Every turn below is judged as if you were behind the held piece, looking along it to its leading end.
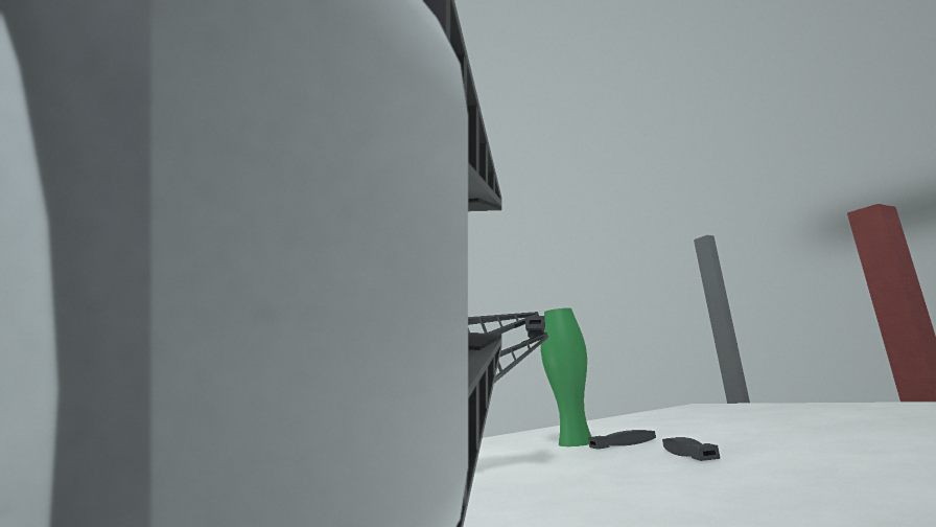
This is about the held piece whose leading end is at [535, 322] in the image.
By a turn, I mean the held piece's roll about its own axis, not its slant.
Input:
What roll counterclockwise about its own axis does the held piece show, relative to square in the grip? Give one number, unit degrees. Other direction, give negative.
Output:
19

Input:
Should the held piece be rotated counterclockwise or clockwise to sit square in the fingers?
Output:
clockwise

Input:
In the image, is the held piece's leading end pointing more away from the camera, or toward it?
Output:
toward
